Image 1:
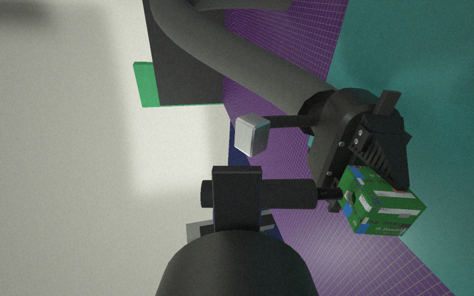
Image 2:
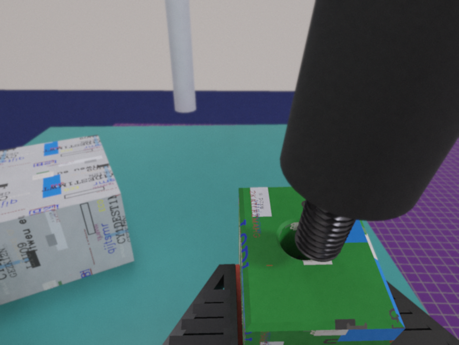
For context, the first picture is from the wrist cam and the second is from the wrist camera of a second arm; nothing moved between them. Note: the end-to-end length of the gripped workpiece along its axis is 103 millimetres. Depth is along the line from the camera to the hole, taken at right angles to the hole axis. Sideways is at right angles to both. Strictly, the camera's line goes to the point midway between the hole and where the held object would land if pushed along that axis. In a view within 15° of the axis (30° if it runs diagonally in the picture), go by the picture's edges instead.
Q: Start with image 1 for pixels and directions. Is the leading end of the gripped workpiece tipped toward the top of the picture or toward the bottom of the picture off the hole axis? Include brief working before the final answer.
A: Leading end at (340, 193)
50 mm back along its center line: (273, 193)
If it were straight, that would be at (274, 189)
The difference has a component of 4.5 px toward the bottom of the picture
At about 1.36 px/mm, that's 4.5 / 1.36 = 3.3 mm
Its tail end leans asin(3.3 / 50) = 4° that way, so its leading end points toward the top of the picture
Answer: Up
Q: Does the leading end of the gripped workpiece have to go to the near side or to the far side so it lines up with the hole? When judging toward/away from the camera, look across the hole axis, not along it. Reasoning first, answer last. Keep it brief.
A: Image 1: leading end at (340, 193), hole at (350, 197)
Image 2: leading end at (316, 242), hole at (302, 238)
Let g be the gap along the axis, d the offset away from image 1's camera, and s the offset downward in image 1
s ≈ -2.3 mm
In image 1 it looks 6.9 mm out along the axis: 0.86 g + 0.51 d = 6.9
In image 2 it looks 3.2 mm across the axis (right is positive): 0.91 d + 0.41 s = 3.2
Solving: g = 5.3 mm, d = 4.6 mm
Answer: Near side
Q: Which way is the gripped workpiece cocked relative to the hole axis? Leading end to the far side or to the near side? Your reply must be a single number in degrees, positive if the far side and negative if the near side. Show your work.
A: If it were straight, the gripped workpiece would be seen about 62° from end-on
It's seen about 64° from end-on
Its tail end leans 64 - 62 = 2° to the far side, so its leading end points to the near side
Answer: -2
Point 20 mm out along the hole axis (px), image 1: (323, 195)
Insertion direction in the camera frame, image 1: [1.00, 0.07, 0.02]
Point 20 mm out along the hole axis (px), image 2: (316, 177)
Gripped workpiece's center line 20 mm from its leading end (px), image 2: (345, 173)
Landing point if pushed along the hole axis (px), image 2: (312, 256)
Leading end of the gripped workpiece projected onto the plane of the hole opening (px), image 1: (347, 194)
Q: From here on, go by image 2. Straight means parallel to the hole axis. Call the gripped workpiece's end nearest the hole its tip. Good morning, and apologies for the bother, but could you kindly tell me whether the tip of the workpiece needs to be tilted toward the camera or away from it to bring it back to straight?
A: Away
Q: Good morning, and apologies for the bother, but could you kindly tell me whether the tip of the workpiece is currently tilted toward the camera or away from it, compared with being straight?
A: Toward
